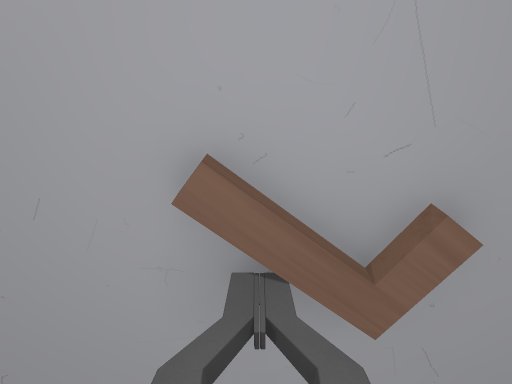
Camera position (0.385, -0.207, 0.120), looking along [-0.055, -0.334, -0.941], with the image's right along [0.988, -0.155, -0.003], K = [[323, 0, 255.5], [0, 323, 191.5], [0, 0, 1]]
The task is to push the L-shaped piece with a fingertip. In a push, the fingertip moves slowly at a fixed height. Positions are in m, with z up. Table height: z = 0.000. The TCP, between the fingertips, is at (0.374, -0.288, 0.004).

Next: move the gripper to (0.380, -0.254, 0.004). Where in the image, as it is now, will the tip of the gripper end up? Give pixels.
(262, 205)

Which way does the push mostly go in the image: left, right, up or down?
up

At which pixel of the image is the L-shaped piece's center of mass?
(329, 253)

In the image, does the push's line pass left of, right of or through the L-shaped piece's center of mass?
Left of it

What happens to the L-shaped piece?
It slides, and turns clockwise by about 30° (seen from above).
